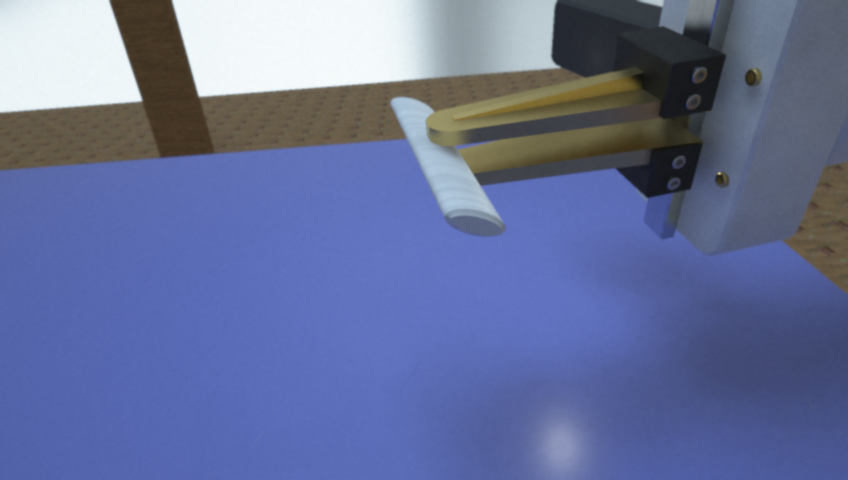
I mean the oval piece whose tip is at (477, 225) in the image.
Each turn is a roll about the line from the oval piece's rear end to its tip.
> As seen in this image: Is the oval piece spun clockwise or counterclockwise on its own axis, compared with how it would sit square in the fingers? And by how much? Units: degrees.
clockwise, 30°

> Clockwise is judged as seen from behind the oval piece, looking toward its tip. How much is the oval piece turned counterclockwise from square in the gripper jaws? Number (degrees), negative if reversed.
30
